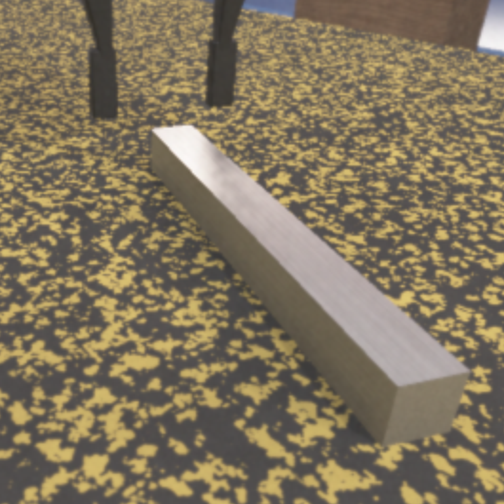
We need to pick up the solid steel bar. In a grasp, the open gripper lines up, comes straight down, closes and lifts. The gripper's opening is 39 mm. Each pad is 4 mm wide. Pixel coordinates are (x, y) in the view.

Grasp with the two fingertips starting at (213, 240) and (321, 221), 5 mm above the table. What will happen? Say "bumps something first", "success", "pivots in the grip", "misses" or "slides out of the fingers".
success
